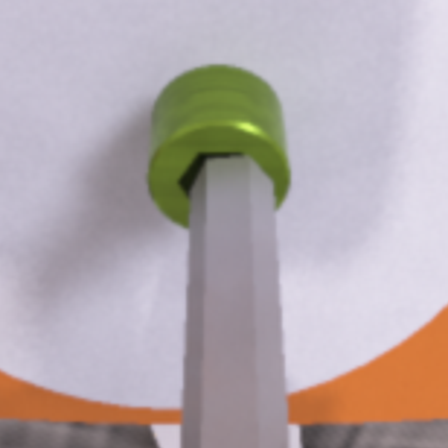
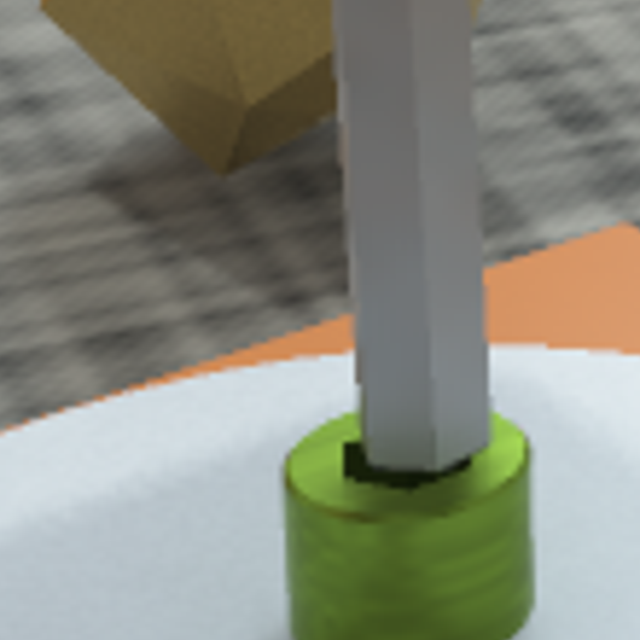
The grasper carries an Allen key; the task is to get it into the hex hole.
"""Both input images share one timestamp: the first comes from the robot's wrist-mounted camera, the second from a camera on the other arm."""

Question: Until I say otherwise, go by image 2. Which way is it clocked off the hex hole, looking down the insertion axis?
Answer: Counterclockwise

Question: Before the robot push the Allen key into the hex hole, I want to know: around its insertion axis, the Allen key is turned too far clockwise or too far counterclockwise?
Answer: Too far counterclockwise

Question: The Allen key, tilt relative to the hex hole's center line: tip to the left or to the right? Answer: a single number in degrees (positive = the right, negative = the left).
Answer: 1

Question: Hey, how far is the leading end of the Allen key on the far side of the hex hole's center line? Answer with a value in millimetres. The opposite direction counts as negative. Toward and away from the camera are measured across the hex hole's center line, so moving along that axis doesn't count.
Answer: 0.6

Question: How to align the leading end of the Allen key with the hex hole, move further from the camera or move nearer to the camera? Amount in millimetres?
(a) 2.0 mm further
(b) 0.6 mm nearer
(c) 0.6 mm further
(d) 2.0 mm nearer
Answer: b

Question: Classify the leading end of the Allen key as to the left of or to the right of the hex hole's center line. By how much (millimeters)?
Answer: 1.1 mm right

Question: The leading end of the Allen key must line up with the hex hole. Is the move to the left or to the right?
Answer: left
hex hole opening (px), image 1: (219, 182)
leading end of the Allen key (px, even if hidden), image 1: (231, 184)
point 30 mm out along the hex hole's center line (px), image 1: (225, 405)
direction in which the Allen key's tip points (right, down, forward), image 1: [0.04, -0.41, 0.91]
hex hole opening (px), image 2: (407, 455)
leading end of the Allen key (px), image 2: (426, 445)
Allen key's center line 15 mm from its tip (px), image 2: (413, 229)
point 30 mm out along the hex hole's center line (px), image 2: (393, 12)
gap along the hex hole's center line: 0.2 mm
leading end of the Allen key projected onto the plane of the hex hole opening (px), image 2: (426, 448)
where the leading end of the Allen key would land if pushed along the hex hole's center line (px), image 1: (231, 182)
